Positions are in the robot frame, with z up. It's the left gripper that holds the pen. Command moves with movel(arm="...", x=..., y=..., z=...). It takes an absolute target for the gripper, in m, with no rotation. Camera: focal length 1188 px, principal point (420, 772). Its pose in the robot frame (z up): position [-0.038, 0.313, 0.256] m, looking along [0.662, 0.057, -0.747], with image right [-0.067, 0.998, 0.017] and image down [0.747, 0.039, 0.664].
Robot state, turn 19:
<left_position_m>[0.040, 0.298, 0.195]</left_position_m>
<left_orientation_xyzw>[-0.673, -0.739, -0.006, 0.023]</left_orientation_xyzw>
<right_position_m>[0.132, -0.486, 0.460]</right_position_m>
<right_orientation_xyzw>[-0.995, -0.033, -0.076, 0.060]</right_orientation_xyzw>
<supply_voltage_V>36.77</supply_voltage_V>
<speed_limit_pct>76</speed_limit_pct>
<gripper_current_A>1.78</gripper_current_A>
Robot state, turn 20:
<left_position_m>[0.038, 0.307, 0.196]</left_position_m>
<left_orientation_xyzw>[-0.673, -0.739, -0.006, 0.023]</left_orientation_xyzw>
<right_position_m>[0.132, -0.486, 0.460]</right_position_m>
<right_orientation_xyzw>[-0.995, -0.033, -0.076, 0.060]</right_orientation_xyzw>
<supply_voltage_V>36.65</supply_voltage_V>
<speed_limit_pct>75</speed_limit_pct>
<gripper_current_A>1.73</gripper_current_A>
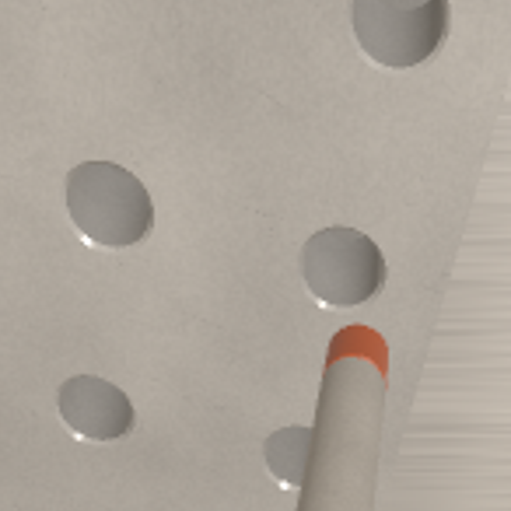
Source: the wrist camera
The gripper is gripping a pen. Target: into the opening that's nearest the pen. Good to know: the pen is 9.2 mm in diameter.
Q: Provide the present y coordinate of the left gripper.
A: 0.307
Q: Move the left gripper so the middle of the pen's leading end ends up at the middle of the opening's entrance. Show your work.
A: Now at [0.038, 0.307, 0.196]
Move by [-0.008, -0.003, -0.011]
x: 0.038 - 0.008 = 0.030
y: 0.307 - 0.003 = 0.304
z: 0.196 - 0.011 = 0.185
So: movel(arm="left", x=0.030, y=0.304, z=0.185)
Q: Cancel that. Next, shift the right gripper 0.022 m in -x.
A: movel(arm="right", x=0.110, y=-0.486, z=0.460)
